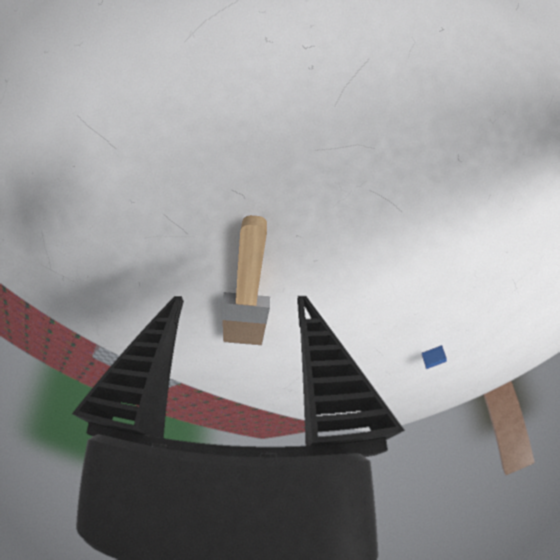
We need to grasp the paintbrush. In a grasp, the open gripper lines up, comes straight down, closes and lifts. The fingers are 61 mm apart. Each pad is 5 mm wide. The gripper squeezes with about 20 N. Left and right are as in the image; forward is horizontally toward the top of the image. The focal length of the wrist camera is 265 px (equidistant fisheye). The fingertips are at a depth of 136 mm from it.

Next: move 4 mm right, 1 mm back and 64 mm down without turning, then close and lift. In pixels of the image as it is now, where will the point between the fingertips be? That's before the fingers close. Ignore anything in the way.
(253, 228)

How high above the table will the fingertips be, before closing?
5 mm

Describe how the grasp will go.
It's held firmly, and lifts cleanly.
